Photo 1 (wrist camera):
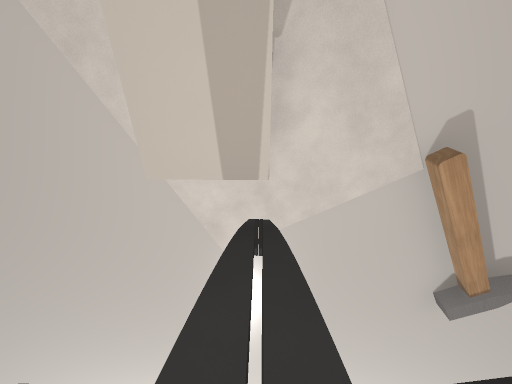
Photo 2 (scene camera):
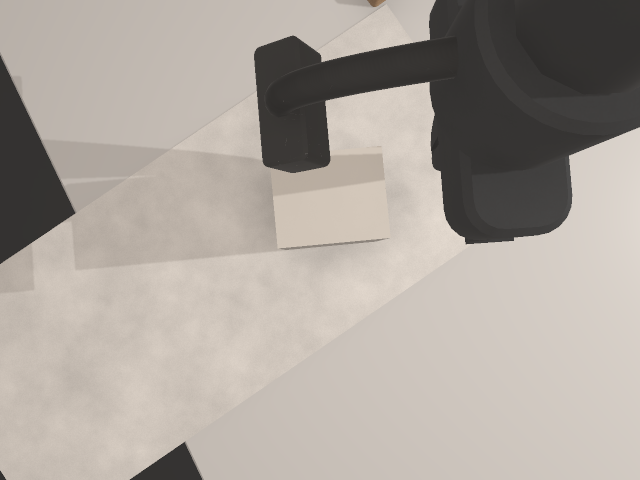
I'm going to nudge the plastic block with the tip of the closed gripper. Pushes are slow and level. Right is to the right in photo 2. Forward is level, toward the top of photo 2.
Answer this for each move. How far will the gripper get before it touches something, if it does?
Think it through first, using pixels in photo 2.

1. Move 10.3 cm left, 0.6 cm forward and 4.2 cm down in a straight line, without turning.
Path of the gripper's tip: [436, 154] to [293, 157]
Height above the table: 6.3 cm to 2.1 cm
After 3.6 cm, a finger hits the plastic block at [383, 171].
Answer: About 3.6 cm
